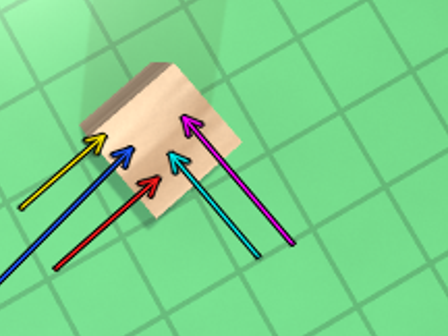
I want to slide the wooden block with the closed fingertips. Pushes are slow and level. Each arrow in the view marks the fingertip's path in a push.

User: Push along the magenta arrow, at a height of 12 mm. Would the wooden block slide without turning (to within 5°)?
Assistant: No
